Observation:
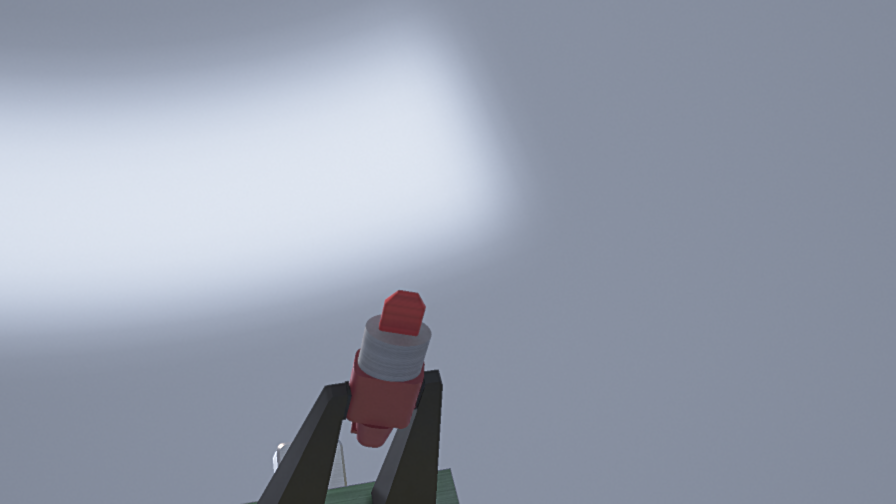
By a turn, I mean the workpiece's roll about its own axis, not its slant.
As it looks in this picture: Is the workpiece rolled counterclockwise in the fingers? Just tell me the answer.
No
